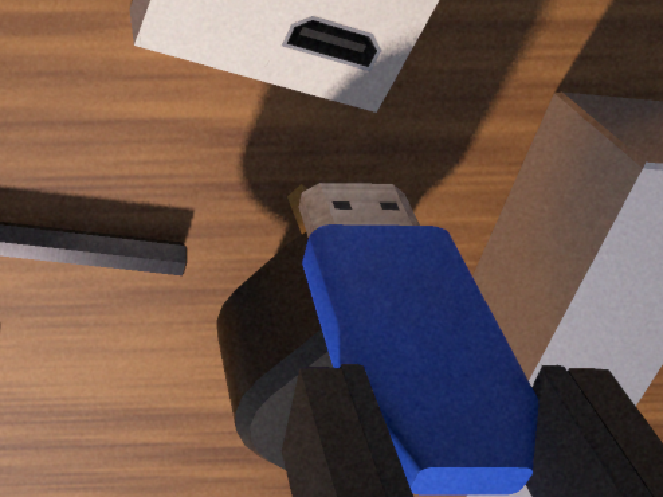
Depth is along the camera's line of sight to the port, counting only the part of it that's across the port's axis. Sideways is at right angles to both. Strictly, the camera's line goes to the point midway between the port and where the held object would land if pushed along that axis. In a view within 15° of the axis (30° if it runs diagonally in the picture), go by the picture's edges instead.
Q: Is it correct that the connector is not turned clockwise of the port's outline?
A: Yes
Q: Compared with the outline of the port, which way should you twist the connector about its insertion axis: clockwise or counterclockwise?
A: Twist it clockwise.
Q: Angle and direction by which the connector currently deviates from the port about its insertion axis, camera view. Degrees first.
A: 16° counterclockwise
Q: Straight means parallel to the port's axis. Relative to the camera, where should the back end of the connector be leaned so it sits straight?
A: Toward the camera
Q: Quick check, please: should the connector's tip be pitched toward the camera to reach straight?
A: No
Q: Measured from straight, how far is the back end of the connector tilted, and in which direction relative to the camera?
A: 5°, away from the camera
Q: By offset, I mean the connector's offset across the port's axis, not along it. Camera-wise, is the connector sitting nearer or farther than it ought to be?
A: farther
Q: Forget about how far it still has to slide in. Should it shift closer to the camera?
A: Yes
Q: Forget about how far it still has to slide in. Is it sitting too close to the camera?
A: No
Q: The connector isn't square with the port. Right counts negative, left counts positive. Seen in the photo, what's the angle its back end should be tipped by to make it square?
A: -4°
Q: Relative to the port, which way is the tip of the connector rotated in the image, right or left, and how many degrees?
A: Right, 4 degrees
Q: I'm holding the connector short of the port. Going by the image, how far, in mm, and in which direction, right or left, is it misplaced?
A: 9.2 mm, left
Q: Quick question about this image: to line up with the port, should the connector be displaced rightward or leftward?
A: It should be displaced rightward.
